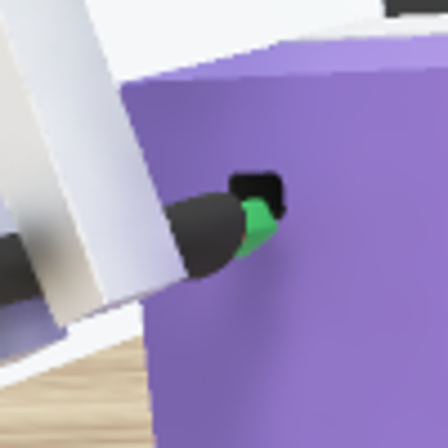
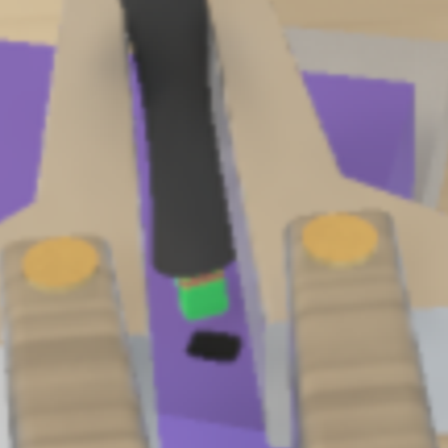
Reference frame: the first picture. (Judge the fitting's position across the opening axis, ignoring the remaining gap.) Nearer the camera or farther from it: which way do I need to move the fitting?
Farther from it.

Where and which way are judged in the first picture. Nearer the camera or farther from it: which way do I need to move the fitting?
Farther from it.

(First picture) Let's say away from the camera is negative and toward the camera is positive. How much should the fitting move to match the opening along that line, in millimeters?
-1 mm

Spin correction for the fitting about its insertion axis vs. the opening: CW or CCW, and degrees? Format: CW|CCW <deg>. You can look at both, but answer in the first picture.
CW 30

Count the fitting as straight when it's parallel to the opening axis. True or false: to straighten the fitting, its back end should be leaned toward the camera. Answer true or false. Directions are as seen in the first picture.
false

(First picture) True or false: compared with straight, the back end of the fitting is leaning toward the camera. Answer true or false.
true

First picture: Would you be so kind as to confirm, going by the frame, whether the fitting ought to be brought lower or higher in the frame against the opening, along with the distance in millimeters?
Higher, 2 mm

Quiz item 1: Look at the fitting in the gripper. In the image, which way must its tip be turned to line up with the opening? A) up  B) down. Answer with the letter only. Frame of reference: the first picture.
A

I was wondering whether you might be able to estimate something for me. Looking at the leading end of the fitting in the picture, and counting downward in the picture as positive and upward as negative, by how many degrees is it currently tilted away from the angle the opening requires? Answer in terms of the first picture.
+3°

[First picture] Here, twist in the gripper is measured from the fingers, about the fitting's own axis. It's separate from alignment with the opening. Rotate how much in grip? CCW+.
-10°

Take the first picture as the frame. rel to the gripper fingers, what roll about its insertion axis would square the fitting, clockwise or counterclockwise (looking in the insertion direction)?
clockwise
